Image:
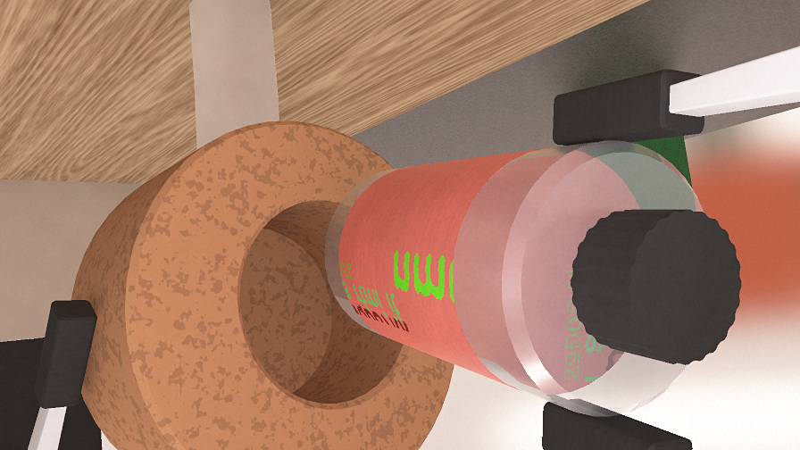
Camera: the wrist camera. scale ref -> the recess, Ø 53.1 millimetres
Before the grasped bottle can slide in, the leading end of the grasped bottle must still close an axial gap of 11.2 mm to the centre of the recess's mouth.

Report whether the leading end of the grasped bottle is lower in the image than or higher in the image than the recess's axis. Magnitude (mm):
8.1 mm higher
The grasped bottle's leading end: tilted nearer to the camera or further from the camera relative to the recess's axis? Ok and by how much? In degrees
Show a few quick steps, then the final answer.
If it were straight, the grasped bottle would be seen about 42° from end-on
It's seen about 26° from end-on
Its rear end leans 42 - 26 = 16° nearer to the camera, so its leading end points further from the camera
Final answer: 16° further
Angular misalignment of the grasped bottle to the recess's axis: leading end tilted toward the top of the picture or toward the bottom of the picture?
up
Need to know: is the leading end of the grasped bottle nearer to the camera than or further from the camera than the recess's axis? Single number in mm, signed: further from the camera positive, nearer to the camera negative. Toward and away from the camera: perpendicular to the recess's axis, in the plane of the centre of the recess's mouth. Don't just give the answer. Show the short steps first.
Leading end at x=400, y=252, recess at x=335, y=298
Gap along the axis ≈ 11.2 mm
Pushed straight in, it lands at x=374, y=258
Its miss has a component of 47.0 px further from the camera
Scale that way ≈ 2.96 px/mm
Offset = 47.0 / 2.96 = 15.9 mm
Final answer: 15.9
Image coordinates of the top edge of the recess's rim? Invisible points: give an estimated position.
x=313, y=199
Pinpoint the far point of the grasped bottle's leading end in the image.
x=465, y=241
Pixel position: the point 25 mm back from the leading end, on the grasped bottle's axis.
x=447, y=257
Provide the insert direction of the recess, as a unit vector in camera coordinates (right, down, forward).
[-0.64, 0.19, 0.74]
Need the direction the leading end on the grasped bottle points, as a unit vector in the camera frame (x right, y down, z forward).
[-0.43, -0.02, 0.90]
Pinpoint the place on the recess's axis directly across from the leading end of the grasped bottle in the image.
x=361, y=293
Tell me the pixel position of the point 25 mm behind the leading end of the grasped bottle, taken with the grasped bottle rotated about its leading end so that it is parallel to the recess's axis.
x=468, y=235
